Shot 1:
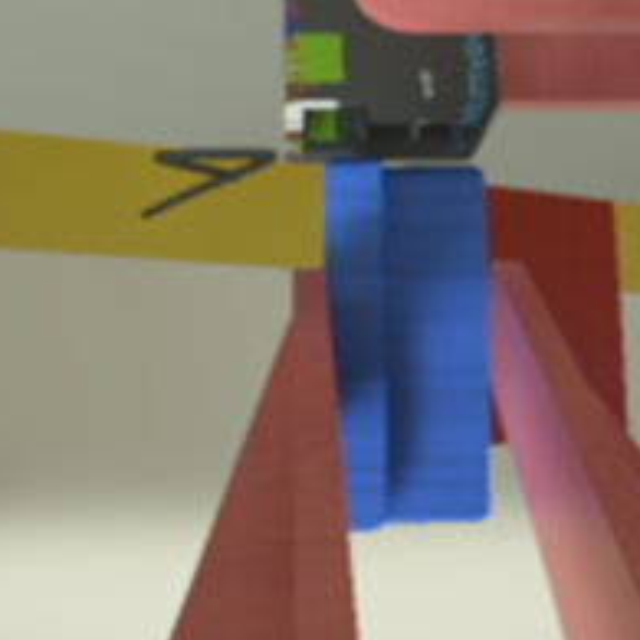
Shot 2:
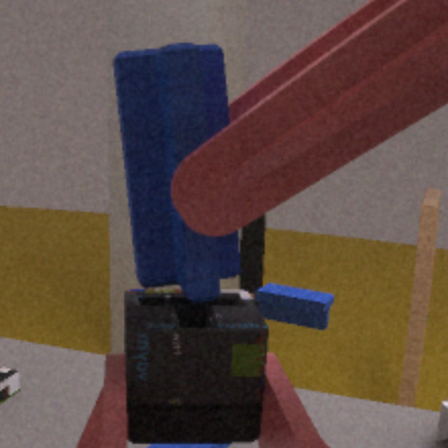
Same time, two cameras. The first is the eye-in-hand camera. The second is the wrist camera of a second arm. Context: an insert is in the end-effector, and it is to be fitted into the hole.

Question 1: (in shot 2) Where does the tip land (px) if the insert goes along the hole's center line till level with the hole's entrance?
(193,312)
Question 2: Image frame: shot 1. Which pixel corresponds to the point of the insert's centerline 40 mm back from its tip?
(409,470)
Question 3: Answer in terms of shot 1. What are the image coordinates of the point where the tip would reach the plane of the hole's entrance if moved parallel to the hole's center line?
(402,133)
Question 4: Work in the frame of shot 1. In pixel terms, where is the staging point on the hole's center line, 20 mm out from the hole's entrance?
(392,280)
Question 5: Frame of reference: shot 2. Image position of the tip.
(194,288)
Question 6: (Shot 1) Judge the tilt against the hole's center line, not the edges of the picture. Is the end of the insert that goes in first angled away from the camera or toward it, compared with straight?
toward
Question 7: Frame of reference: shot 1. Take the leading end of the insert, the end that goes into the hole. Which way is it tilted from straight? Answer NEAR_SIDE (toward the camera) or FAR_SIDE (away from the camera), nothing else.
NEAR_SIDE
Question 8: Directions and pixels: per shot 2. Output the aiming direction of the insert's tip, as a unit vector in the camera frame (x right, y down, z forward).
[0.11, 0.93, 0.34]
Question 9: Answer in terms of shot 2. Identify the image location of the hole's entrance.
(192,308)
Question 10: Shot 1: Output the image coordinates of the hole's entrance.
(386,134)
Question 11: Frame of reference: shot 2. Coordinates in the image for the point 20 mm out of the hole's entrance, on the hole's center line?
(195,210)
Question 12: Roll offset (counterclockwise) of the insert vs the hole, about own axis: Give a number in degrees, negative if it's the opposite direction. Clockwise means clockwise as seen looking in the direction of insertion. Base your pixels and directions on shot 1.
5
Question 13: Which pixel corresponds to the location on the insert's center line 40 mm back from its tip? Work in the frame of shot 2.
(175,82)
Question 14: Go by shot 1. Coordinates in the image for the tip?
(404,168)
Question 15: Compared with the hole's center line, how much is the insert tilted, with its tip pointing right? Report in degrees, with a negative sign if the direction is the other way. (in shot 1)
1
